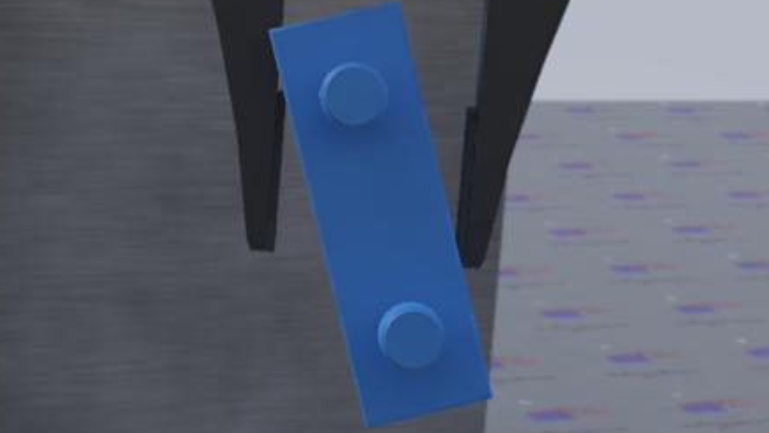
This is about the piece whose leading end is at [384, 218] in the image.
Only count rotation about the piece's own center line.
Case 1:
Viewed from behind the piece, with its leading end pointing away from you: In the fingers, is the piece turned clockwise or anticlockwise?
clockwise
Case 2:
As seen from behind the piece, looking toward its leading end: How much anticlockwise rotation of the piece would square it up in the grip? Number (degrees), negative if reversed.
18
